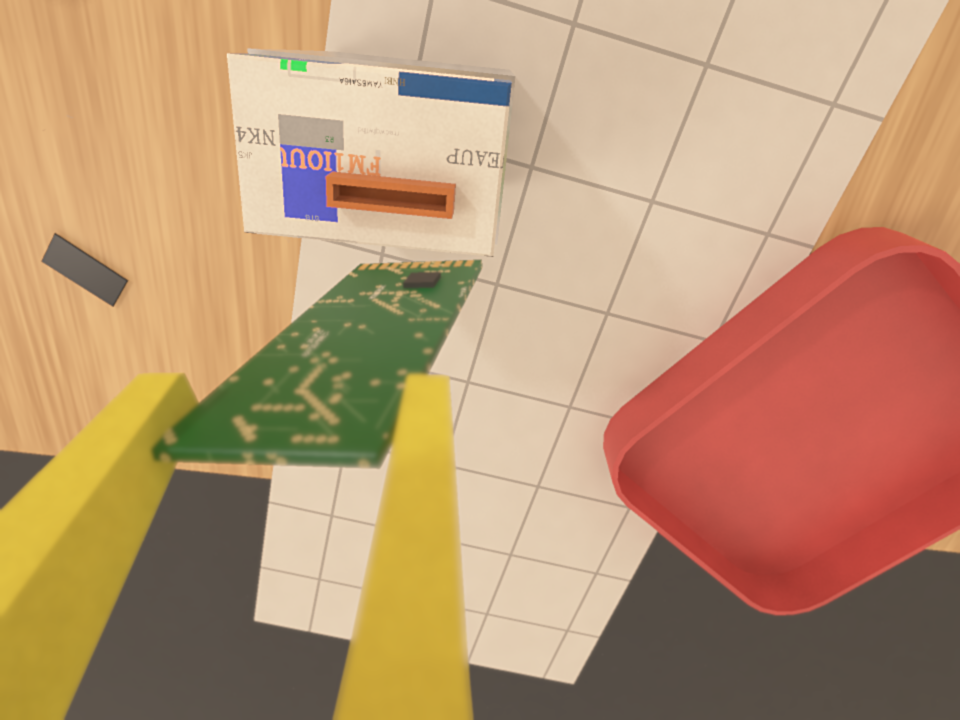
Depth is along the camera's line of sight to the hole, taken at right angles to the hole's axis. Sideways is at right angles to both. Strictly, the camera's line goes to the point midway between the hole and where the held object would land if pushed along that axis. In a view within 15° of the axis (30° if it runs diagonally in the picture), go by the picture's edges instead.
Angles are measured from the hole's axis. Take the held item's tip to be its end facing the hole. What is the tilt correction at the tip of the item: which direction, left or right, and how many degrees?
Left, 7°
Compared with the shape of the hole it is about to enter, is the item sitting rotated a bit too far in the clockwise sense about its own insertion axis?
No
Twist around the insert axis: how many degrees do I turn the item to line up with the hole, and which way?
10°, clockwise
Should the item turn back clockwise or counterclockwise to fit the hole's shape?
clockwise
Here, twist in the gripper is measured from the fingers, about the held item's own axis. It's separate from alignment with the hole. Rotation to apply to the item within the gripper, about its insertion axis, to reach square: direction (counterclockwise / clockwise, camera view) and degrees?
clockwise, 4°
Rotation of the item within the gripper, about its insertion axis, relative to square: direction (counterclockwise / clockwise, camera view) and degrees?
counterclockwise, 4°
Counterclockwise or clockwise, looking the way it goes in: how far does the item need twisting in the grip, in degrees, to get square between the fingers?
clockwise, 4 degrees
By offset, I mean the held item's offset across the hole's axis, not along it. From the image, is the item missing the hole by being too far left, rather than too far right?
No
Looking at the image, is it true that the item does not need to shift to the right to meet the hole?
Yes
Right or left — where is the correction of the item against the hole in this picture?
Left
